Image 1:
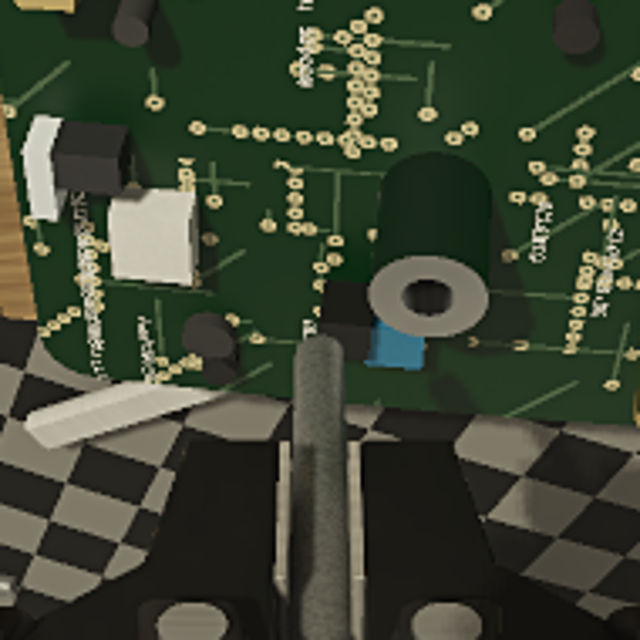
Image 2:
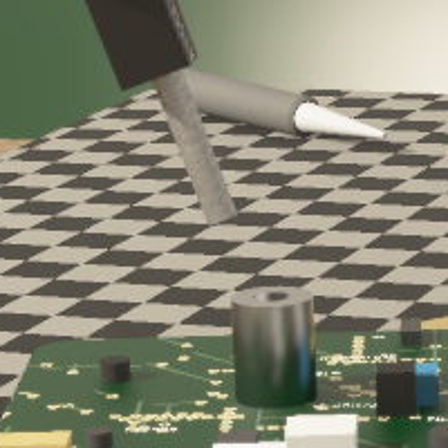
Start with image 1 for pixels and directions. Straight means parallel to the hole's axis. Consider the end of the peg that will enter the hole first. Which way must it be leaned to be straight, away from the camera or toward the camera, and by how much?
Toward the camera, 19°
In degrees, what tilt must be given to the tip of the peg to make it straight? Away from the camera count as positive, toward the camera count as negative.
-19°
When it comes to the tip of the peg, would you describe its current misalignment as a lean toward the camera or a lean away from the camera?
Away
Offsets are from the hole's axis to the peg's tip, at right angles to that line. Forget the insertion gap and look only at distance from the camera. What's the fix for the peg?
Move it away from the camera.
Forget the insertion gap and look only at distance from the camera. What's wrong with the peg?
Too close to the camera.
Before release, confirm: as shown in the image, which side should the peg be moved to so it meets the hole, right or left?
Right
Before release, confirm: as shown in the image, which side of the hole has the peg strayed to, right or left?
Left
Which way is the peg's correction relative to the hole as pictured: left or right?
Right
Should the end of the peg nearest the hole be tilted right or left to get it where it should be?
right
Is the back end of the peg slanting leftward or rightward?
It slants rightward.
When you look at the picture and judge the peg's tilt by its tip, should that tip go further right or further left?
The tip should go further right.
